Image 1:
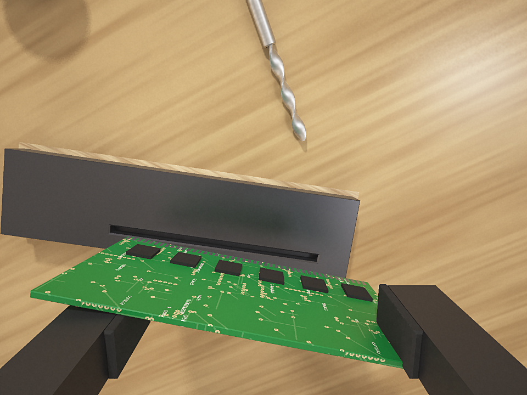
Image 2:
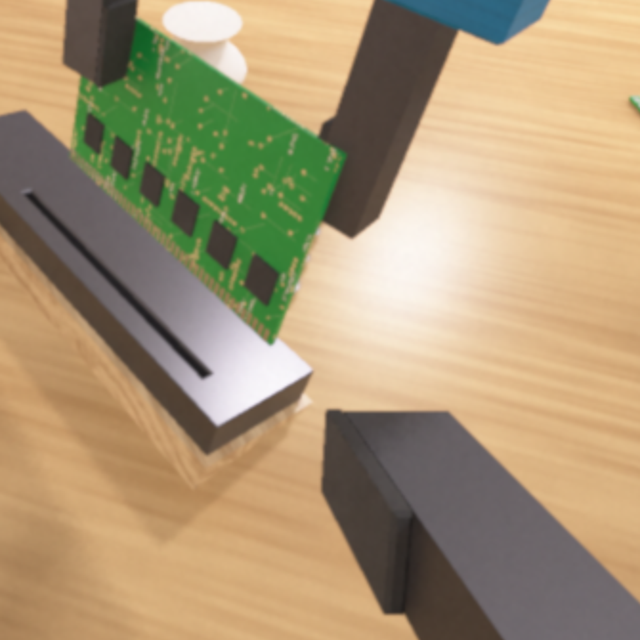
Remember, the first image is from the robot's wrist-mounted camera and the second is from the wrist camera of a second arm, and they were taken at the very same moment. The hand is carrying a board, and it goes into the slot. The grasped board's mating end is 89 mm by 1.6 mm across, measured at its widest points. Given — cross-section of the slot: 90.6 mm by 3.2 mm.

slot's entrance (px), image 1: (214, 244)
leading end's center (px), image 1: (247, 261)
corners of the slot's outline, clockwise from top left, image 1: (111, 226), (316, 255), (315, 262), (110, 233)
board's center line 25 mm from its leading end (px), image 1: (242, 286)
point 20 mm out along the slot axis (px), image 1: (207, 258)
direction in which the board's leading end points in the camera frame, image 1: [0.02, -0.11, 0.99]
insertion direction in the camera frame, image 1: [-0.01, -0.14, 0.99]
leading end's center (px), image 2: (158, 239)
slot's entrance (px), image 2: (106, 272)
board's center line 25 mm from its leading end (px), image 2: (176, 161)
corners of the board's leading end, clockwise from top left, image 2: (73, 161), (77, 160), (267, 339), (263, 341)
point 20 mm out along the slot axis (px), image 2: (116, 220)
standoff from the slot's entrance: 24 mm
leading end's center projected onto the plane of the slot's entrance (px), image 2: (143, 301)
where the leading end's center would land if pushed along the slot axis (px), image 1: (249, 244)
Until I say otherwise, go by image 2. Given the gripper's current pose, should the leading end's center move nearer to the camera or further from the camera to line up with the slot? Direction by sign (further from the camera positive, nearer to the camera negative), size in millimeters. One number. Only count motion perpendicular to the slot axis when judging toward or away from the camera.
9
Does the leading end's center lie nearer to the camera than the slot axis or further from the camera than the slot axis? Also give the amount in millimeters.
9 mm nearer
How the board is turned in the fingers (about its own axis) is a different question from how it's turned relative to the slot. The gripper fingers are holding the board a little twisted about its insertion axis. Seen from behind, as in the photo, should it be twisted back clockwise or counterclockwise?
Counterclockwise
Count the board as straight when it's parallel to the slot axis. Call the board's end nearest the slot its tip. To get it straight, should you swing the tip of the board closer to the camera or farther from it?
farther
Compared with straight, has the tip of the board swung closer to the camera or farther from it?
closer
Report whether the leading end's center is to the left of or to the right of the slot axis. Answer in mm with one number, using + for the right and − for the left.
12
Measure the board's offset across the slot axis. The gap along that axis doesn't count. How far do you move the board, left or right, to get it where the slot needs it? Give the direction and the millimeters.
12 mm left
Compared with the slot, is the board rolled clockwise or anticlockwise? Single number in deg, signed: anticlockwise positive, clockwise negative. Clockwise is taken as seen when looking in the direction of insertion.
-2
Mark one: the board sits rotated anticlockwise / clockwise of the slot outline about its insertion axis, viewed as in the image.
clockwise
